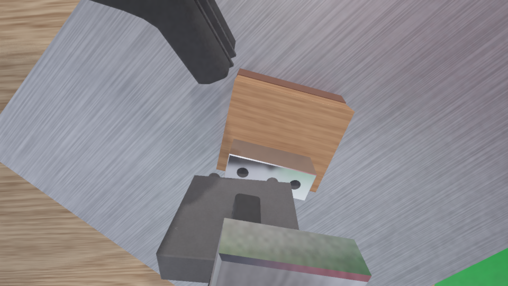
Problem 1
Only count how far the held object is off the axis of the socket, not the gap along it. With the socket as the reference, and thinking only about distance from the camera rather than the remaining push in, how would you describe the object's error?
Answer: Closer to the camera than the target
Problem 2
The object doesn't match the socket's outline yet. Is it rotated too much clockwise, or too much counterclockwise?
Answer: It's rotated too much counterclockwise.
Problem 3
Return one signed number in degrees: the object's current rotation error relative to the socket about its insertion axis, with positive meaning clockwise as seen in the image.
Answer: -10
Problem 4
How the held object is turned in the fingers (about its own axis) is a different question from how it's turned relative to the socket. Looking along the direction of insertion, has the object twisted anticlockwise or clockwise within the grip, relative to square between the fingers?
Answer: anticlockwise
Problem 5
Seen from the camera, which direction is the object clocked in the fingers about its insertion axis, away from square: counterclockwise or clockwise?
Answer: counterclockwise
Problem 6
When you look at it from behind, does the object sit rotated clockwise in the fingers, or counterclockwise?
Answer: counterclockwise
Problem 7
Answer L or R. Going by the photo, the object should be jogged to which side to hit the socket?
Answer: R
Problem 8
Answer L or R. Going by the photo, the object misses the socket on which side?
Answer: L
